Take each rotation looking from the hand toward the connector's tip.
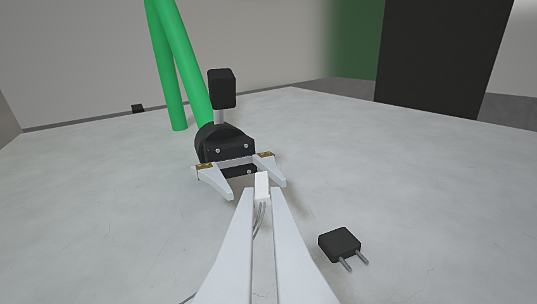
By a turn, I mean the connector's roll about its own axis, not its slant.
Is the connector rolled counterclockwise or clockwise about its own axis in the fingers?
counterclockwise
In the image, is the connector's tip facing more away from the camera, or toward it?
away
